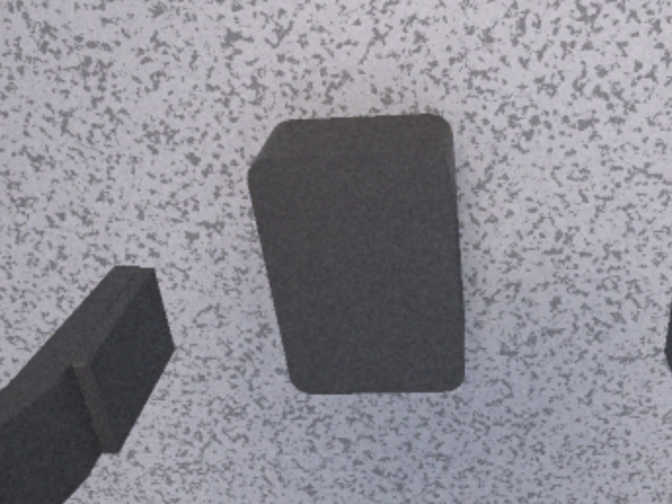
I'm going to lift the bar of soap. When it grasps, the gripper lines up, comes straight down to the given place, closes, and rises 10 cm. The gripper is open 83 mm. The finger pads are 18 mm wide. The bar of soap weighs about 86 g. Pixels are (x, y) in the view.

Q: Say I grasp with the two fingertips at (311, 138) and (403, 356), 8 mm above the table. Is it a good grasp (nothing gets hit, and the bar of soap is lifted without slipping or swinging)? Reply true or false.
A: false
